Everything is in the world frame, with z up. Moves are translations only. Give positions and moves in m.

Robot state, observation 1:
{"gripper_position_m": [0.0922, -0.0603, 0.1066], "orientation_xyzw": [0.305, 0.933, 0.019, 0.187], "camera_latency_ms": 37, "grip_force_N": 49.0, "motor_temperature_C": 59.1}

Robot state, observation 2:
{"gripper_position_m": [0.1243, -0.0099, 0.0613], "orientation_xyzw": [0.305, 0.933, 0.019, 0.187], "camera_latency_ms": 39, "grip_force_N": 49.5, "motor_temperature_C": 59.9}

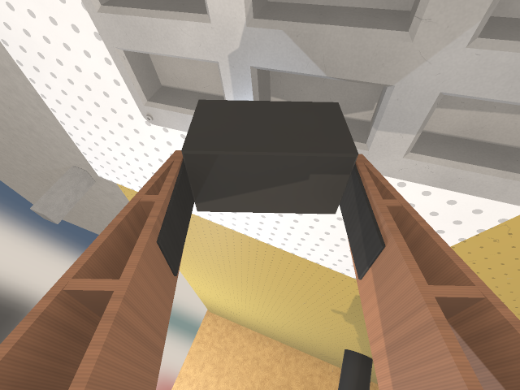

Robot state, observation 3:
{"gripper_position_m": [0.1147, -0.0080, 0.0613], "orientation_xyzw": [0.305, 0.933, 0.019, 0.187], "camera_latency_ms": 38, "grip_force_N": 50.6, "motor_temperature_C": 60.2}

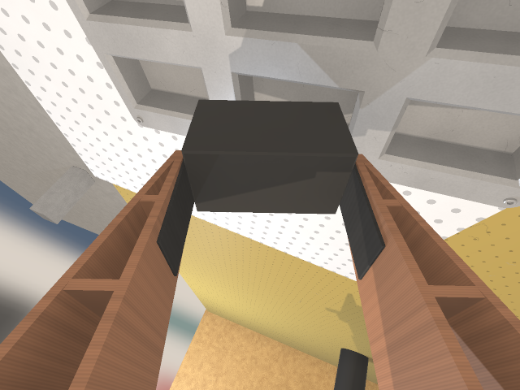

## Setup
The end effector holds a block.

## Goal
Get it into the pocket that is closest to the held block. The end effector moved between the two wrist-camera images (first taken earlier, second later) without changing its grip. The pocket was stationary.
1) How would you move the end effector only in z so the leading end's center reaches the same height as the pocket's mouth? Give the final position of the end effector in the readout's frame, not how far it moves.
[0.1147, -0.0080, 0.0421]
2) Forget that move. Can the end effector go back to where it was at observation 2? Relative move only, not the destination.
[0.0096, -0.0019, 0.0000]
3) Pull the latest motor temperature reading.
60.2 C
